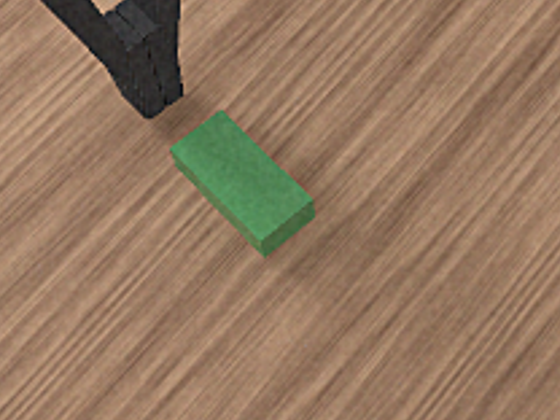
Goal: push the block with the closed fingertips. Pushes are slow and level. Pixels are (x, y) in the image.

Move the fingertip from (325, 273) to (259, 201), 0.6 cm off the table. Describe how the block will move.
It slides along with almost no turn.
